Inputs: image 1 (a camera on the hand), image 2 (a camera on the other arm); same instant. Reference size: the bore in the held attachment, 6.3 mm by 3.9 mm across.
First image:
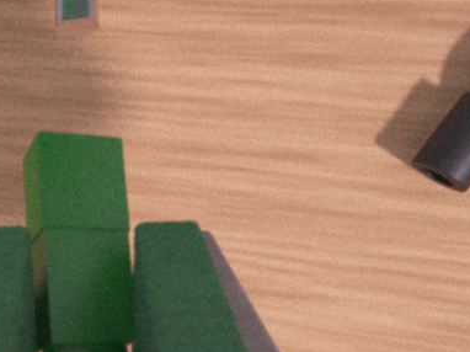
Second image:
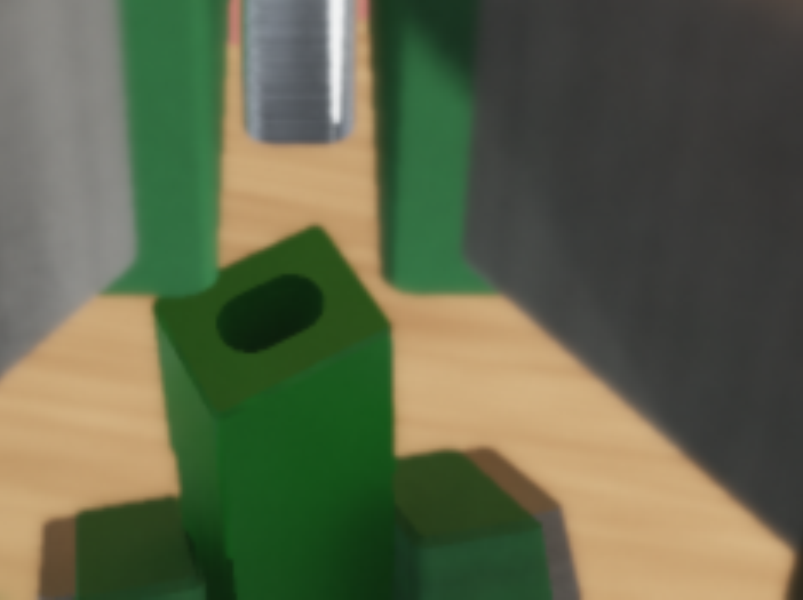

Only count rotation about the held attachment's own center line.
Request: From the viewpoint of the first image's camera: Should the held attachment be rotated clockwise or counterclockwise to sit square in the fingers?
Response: Counterclockwise
